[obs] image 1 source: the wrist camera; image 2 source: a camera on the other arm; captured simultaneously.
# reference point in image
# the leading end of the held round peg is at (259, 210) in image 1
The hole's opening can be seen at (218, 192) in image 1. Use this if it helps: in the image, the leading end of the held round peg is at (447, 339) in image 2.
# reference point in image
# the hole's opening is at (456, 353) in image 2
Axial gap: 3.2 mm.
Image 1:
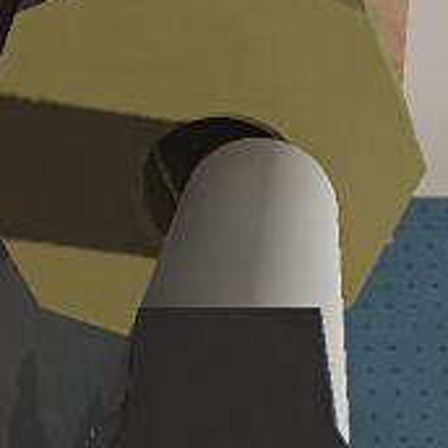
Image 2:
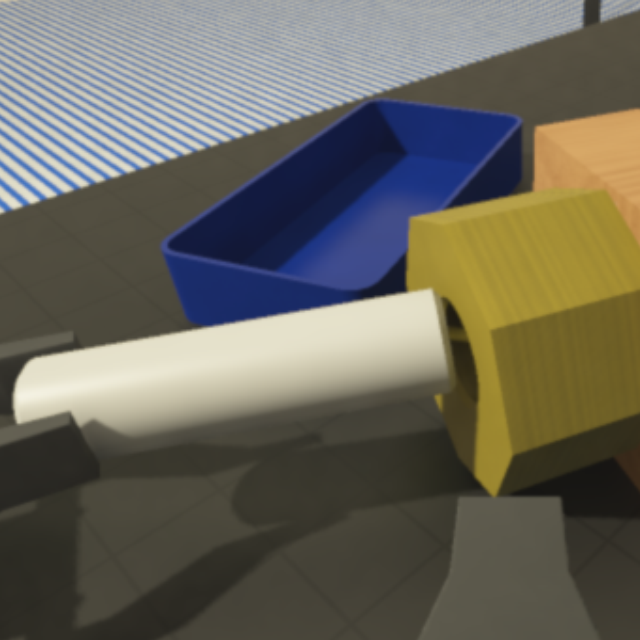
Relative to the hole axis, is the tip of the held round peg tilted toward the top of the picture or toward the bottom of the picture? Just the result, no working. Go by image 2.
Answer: down
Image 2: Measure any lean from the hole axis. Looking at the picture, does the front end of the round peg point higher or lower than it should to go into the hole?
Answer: lower
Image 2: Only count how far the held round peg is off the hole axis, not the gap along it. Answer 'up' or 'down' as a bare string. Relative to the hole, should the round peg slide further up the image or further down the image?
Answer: down
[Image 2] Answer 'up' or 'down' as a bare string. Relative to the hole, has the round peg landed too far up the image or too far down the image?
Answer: up
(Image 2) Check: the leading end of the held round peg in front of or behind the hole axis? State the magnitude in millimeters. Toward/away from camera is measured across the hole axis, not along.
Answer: 7 mm in front
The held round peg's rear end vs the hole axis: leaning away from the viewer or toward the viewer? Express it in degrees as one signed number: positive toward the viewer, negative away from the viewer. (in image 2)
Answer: -12
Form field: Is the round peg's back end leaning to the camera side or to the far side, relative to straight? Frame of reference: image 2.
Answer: The back end leans 12° to the far side.
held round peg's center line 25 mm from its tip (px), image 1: (252, 252)
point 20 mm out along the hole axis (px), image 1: (218, 245)
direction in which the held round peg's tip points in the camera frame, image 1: [0.07, -0.25, 0.97]
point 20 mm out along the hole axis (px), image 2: (392, 371)
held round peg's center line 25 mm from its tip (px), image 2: (361, 355)
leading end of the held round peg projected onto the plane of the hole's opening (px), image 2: (458, 336)
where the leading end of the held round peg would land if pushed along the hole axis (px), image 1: (259, 202)
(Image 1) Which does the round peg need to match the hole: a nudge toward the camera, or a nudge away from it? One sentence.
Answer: It needs a nudge toward the camera.
